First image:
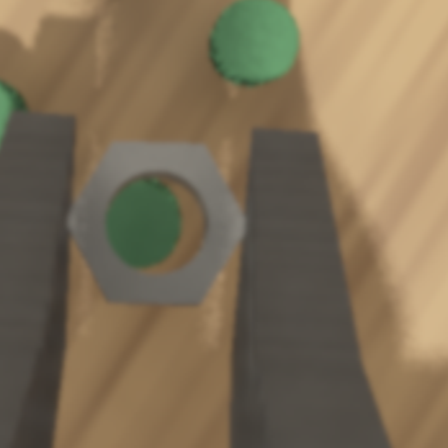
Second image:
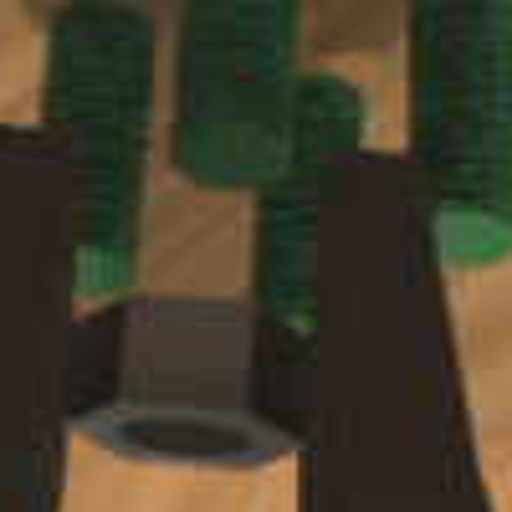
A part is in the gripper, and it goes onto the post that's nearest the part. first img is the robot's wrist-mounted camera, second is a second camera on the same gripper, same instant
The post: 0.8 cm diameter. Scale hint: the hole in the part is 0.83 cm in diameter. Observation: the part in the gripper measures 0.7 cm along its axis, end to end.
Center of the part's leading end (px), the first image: (154, 227)
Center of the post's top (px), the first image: (138, 225)
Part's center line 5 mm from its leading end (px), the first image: (156, 223)
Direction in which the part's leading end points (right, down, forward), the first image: [-0.01, 0.17, 0.99]
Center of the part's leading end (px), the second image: (194, 328)
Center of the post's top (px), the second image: (229, 163)
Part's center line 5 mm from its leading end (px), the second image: (187, 408)
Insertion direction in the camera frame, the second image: [0.07, -0.85, 0.52]
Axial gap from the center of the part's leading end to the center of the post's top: 1.11 cm
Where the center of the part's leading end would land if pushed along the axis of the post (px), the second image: (206, 166)
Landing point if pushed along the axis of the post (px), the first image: (154, 220)
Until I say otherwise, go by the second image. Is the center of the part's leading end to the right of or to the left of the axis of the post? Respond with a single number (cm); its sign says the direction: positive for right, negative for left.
-0.15
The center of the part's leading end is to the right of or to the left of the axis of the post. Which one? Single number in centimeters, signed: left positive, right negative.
0.15
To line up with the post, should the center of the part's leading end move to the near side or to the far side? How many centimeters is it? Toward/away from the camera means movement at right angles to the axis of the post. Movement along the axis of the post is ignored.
Near side, 0.05 cm
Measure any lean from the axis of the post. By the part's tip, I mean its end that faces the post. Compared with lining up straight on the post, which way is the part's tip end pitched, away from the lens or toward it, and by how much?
Toward the lens, 7.0°
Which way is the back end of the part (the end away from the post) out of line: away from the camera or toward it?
Away from the camera
